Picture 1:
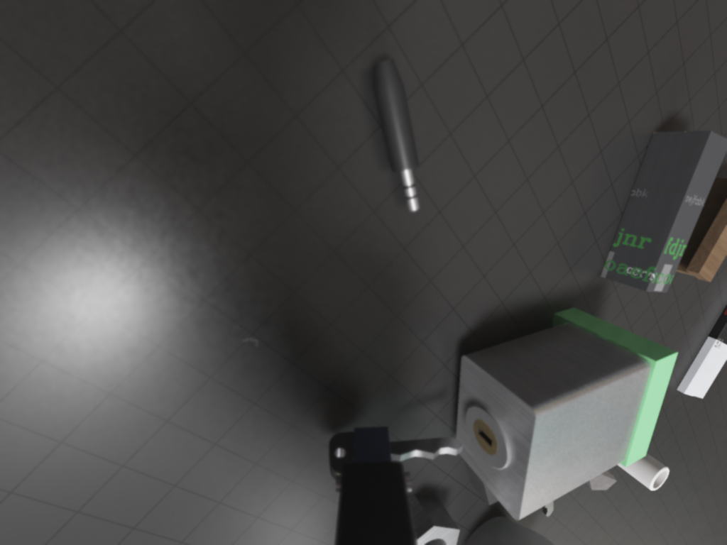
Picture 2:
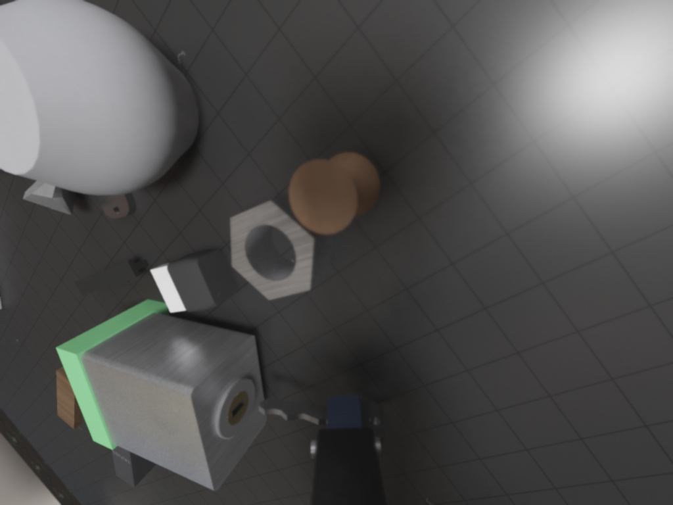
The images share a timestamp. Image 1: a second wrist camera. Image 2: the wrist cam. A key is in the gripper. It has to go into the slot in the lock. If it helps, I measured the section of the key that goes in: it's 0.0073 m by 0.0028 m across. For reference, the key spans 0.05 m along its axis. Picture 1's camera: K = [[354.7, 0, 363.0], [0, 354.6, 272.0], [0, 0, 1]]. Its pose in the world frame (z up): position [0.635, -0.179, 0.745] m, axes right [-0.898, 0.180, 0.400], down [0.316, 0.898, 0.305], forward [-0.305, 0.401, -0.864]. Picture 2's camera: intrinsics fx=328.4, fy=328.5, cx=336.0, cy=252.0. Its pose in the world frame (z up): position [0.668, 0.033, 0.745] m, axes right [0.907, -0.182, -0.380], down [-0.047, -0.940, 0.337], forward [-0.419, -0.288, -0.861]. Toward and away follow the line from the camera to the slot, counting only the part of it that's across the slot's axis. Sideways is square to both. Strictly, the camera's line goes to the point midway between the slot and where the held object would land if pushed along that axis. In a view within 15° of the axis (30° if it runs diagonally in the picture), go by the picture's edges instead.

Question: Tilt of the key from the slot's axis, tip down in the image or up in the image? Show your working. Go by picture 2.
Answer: Tip at (259, 406)
50 mm back along its center line: (383, 426)
If it were straight, that would be at (379, 444)
The difference has a component of 20.2 px up in the image
At about 3.03 px/mm, that's 20.2 / 3.03 = 6.7 mm
Its tail end leans asin(6.7 / 50) = 8° that way, so its tip points down in the image
Answer: Down
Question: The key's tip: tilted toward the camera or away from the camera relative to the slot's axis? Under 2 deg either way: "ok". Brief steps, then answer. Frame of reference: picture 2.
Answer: If it were straight, the key would be seen about 61° from end-on
It's seen about 75° from end-on
Its tail end leans 75 - 61 = 14° away from the camera, so its tip points toward the camera
Answer: Toward
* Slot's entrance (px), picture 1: (485, 436)
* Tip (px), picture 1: (461, 446)
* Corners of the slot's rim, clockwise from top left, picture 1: (478, 426), (492, 440), (491, 447), (477, 433)
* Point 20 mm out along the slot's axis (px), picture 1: (441, 455)
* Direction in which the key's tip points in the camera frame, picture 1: [0.99, 0.00, 0.17]
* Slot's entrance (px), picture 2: (238, 407)
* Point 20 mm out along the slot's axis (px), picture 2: (280, 421)
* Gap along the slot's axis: 9.5 mm
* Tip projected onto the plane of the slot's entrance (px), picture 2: (240, 399)
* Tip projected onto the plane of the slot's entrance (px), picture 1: (480, 437)
